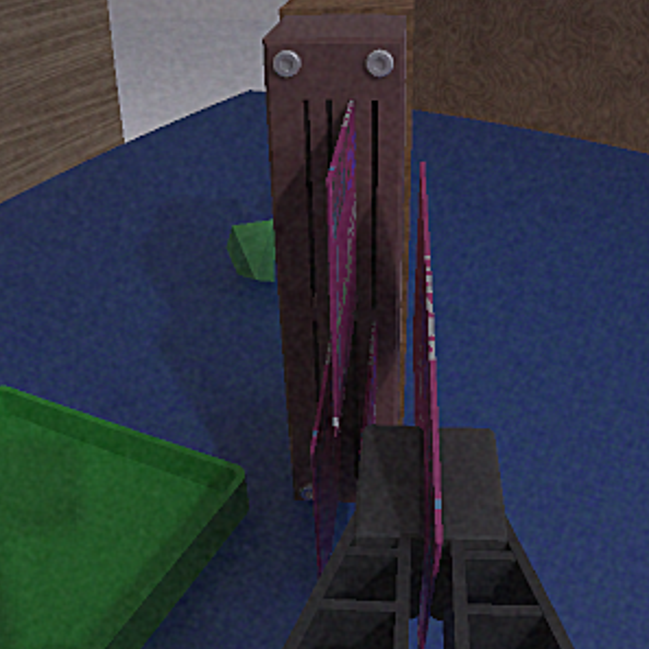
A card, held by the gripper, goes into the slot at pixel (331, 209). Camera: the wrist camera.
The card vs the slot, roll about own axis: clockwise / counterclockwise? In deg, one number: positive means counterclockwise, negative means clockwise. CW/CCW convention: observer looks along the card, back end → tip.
0
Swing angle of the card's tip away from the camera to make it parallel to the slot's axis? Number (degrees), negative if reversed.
16
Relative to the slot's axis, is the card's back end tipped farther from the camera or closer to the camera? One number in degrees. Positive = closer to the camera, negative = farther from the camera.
-16
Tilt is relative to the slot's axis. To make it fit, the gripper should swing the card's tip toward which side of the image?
Right
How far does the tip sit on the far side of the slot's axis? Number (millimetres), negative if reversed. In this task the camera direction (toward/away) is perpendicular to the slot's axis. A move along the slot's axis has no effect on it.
5
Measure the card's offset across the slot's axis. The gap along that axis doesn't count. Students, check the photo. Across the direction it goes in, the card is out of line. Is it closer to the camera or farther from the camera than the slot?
Farther
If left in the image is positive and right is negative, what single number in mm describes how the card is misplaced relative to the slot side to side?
-21 mm
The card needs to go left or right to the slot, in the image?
Left
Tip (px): (418, 256)
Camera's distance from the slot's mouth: 18.8 cm
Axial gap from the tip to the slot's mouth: 10 mm
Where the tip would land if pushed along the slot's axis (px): (418, 238)
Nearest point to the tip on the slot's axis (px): (327, 226)
